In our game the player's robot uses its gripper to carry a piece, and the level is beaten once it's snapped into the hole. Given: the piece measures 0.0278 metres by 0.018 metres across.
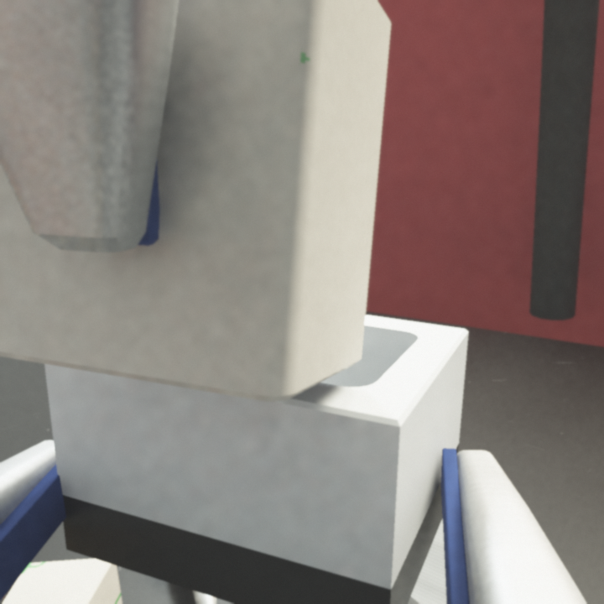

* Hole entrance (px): [281, 339]

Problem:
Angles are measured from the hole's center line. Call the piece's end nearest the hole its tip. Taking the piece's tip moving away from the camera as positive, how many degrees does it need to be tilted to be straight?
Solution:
8.3°

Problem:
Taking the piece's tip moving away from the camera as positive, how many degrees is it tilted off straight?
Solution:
-8.3°

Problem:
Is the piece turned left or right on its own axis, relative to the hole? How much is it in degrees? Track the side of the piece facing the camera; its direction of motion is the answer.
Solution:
Right, 2.8°
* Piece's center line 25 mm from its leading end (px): [202, 66]

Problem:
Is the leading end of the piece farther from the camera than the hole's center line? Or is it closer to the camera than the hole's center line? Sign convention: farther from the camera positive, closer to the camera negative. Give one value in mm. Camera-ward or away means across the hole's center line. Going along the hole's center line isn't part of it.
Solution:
-13.7

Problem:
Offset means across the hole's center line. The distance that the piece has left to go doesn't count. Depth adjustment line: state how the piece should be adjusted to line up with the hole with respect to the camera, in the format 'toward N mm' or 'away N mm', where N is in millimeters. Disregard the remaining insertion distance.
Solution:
away 13.7 mm
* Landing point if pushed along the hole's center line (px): [187, 391]

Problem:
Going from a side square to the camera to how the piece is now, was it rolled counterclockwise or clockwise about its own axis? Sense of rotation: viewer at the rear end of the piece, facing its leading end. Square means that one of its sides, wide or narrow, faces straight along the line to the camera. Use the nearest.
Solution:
Clockwise
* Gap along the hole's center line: 3.3 mm
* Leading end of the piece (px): [185, 357]
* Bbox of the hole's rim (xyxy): [117, 304, 423, 391]

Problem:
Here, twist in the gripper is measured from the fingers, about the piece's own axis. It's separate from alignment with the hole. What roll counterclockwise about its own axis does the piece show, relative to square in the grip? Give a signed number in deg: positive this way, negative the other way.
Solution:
-9.9
